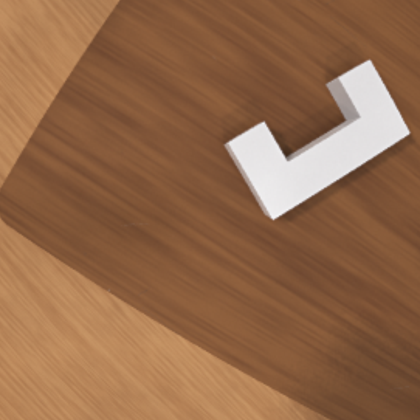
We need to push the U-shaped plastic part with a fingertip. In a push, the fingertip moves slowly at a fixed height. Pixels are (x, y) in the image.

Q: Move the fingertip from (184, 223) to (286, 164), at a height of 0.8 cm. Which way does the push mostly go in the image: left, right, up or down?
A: right

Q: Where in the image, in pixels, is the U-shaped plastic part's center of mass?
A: (321, 144)

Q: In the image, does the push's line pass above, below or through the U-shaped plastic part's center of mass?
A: Through it

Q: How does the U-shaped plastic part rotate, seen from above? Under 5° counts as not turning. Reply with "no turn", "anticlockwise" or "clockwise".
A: no turn
